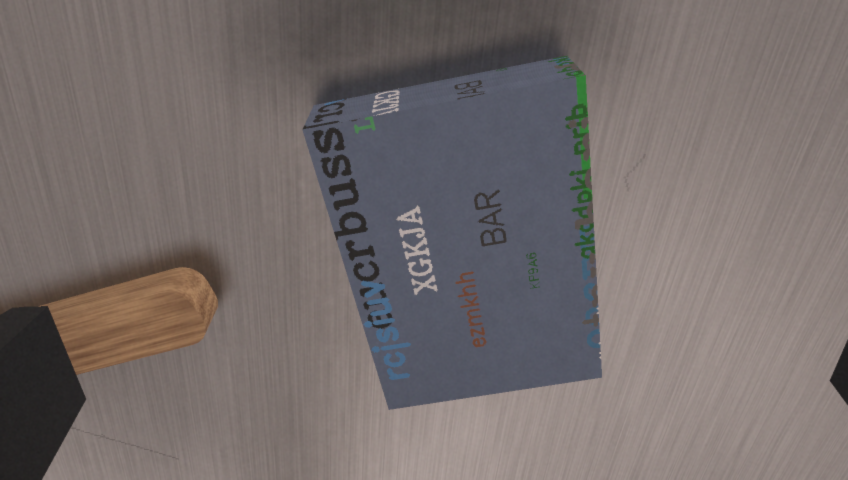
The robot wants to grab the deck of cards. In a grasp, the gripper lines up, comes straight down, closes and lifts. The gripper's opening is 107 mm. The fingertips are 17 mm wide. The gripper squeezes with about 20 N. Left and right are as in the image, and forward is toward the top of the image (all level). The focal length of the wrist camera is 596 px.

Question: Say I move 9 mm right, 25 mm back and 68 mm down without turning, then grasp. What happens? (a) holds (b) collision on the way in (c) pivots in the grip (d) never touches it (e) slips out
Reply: a

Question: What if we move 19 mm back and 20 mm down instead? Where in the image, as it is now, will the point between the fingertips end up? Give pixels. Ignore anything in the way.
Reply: (449, 355)

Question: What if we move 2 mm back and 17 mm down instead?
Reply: (452, 286)

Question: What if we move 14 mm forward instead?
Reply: (463, 259)

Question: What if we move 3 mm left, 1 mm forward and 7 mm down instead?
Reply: (438, 310)

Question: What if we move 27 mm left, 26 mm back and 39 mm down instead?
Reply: (317, 324)

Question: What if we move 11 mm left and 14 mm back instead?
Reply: (384, 419)

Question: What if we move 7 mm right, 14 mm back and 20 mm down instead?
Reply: (489, 330)

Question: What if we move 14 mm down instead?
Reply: (453, 286)
